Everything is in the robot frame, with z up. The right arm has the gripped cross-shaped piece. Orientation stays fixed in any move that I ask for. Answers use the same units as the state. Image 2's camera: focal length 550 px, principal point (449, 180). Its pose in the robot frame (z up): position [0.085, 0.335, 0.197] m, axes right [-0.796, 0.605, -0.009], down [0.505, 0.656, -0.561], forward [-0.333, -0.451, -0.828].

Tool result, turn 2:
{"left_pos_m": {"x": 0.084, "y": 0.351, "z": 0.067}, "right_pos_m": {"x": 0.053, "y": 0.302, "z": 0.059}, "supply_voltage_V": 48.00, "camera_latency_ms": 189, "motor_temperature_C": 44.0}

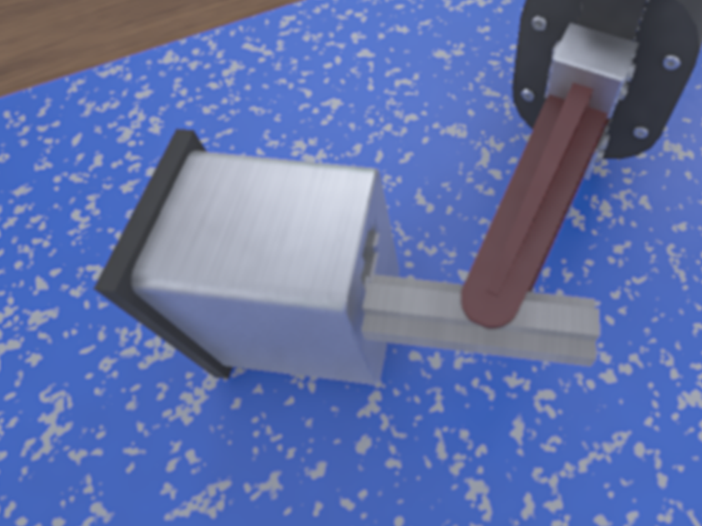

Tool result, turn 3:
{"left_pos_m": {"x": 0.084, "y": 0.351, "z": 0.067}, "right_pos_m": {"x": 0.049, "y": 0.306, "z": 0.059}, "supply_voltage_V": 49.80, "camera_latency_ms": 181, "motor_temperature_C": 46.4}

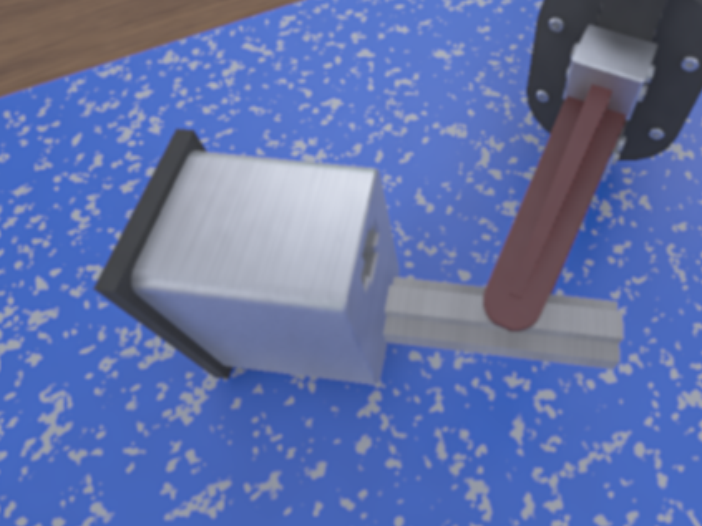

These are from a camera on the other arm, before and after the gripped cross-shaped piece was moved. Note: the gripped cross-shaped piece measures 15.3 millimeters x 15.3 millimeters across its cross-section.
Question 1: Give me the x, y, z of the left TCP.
{"x": 0.084, "y": 0.351, "z": 0.067}
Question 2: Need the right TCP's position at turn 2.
{"x": 0.053, "y": 0.302, "z": 0.059}
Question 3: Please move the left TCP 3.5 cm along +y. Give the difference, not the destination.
{"x": 0.000, "y": 0.035, "z": 0.000}
